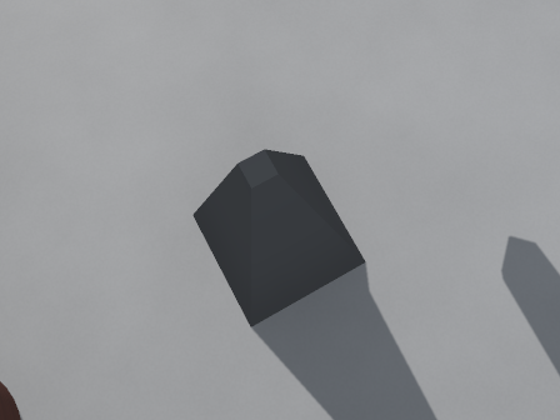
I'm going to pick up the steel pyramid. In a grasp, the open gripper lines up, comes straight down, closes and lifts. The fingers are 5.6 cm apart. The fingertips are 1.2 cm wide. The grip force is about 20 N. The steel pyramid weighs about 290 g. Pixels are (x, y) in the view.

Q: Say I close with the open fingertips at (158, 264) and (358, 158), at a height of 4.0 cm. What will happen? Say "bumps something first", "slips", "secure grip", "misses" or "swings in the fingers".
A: secure grip
